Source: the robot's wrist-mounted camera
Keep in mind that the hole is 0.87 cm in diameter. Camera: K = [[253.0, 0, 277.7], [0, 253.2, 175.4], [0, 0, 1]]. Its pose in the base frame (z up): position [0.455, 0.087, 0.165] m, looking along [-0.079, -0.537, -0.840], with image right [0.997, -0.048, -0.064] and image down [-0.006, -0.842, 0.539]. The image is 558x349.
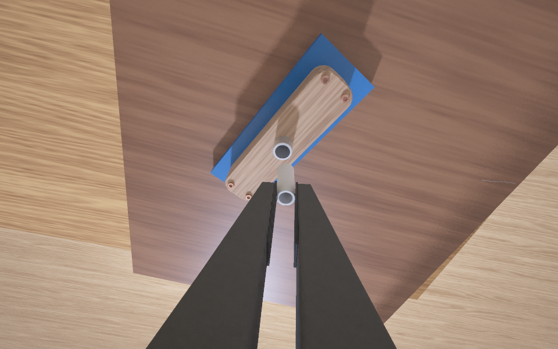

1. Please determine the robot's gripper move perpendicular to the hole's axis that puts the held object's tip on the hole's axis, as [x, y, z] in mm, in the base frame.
[-2.5, 2.3, 0.0]

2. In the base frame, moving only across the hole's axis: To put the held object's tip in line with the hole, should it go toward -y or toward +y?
+y

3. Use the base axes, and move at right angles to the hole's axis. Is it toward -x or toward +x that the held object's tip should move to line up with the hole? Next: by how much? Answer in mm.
3 mm -x

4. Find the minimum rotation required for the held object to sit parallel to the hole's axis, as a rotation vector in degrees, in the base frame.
[1, -2, 0]

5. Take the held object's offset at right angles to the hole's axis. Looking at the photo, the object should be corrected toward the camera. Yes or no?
Yes

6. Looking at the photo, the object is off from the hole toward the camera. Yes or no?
No

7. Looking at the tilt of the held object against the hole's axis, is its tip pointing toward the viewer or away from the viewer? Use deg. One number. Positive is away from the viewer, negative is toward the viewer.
2

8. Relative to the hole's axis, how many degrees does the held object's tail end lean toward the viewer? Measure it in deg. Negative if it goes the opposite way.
2

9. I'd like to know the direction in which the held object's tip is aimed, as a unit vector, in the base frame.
[-0.04, -0.03, -1.00]

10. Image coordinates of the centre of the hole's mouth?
[282, 151]

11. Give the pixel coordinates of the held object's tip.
[285, 170]

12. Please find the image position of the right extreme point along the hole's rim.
[290, 152]

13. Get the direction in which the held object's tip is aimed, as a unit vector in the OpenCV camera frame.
[0.03, -0.52, 0.86]

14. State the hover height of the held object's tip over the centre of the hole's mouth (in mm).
17

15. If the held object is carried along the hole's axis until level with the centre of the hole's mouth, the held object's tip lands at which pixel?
[287, 155]

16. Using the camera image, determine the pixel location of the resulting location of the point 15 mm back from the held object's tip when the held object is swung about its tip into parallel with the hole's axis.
[284, 186]

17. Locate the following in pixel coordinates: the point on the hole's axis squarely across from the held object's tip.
[280, 166]
